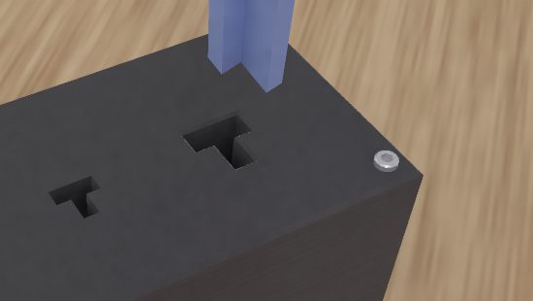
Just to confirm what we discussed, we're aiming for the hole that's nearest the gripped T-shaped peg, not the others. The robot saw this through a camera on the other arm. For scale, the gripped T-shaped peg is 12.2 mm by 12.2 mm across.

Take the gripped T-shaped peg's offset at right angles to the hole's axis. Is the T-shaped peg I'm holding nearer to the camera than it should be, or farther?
It's nearer than it should be.
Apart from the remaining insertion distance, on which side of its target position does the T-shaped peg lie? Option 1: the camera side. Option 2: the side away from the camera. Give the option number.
1
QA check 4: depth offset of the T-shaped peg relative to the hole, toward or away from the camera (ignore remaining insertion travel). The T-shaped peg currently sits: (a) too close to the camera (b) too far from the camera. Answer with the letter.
a
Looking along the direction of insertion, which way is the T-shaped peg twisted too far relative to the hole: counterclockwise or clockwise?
counterclockwise
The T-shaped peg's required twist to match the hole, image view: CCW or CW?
CW
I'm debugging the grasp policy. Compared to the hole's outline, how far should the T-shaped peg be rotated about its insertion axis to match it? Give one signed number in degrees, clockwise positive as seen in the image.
5°
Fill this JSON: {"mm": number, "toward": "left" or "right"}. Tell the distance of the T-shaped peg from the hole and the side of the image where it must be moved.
{"mm": 3.4, "toward": "left"}
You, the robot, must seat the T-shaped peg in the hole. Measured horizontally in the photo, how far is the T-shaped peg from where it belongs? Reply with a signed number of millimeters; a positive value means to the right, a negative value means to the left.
+3.4 mm
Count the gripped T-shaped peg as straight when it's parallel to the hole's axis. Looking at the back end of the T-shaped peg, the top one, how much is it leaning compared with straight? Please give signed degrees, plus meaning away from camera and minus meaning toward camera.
-21°
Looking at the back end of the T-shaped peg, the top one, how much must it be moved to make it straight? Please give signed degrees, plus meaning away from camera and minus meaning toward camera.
+21°
